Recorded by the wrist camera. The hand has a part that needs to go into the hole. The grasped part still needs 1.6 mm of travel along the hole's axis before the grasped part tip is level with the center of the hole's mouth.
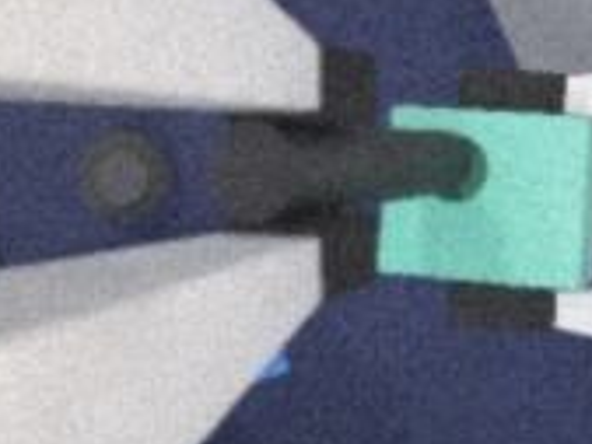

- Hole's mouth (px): (454, 168)
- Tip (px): (442, 161)
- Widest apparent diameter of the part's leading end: 63 px
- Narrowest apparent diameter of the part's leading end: 59 px
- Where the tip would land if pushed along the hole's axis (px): (445, 162)

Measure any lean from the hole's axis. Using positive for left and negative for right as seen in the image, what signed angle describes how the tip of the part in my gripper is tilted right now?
-4°

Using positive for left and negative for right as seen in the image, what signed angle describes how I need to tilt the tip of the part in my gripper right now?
4°

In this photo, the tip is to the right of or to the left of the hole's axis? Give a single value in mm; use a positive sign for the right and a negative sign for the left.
-2.0

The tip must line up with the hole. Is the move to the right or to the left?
Right

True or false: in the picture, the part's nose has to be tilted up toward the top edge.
False

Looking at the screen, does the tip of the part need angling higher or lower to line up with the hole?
Lower

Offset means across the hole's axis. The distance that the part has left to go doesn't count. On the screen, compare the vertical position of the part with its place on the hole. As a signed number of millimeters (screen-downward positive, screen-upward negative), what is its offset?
-1.2 mm

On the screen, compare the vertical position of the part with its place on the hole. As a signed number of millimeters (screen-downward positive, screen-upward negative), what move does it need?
+1.2 mm
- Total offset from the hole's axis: 2.3 mm
